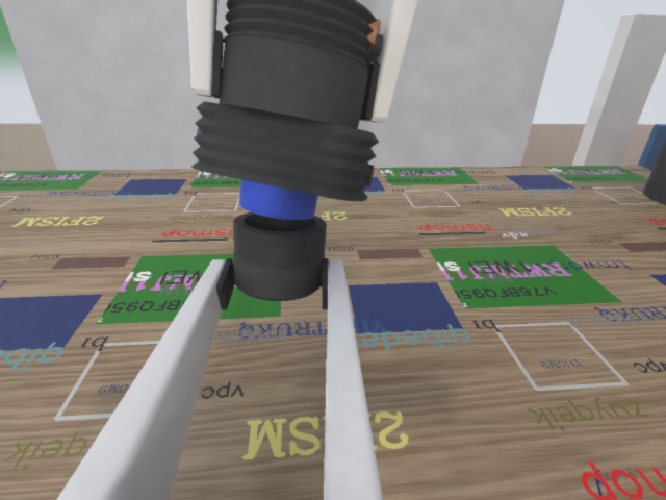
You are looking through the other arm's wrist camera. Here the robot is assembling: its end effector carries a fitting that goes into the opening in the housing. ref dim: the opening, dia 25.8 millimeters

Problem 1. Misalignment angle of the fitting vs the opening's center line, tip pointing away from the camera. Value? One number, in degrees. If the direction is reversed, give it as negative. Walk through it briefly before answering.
If it were straight, the fitting would be seen about 76° from end-on
It's seen about 78° from end-on
Its rear end leans 78 - 76 = 2° away from the camera, so its tip points toward the camera
Answer: -2
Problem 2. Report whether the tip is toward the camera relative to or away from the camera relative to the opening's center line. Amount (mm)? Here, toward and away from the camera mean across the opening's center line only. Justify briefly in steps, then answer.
Tip at (277, 210), opening at (280, 220)
Gap along the axis ≈ 6.5 mm
Pushed straight in, it lands at (276, 229)
Its miss has a component of 8.7 px toward the camera
Scale that way ≈ 0.81 px/mm
Offset = 8.7 / 0.81 = 10.7 mm
Answer: Toward, 10.7 mm
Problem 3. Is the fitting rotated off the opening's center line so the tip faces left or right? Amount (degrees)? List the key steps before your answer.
Tip at (277, 210)
50 mm back along its center line: (301, 40)
If it were straight, that would be at (280, 35)
The difference has a component of 20.7 px right
At about 3.56 px/mm, that's 20.7 / 3.56 = 5.8 mm
Its rear end leans asin(5.8 / 50) = 7° that way, so its tip points left
Answer: Left, 7°
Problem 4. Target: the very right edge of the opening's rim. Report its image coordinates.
(316, 222)
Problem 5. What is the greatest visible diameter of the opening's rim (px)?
73 px
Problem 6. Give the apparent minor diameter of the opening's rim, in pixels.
19 px
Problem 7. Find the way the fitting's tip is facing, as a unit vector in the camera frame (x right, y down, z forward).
[-0.18, 0.95, 0.26]
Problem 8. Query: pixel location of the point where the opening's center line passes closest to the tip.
(281, 203)
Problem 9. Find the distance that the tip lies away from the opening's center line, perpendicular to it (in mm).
10.8 mm
